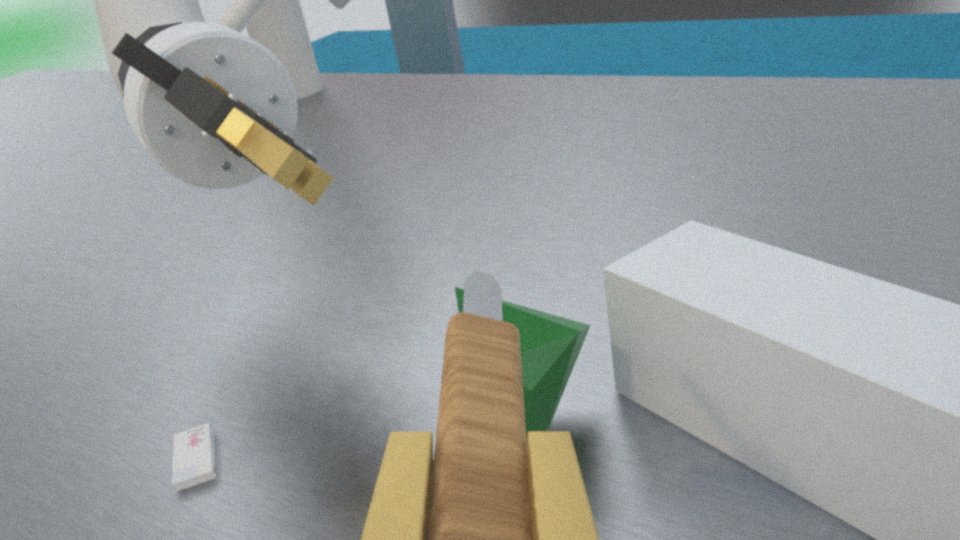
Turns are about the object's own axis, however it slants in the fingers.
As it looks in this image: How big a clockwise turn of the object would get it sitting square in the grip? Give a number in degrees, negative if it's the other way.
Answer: -14.6
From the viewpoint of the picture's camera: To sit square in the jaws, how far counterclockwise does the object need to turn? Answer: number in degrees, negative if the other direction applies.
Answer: 14.6
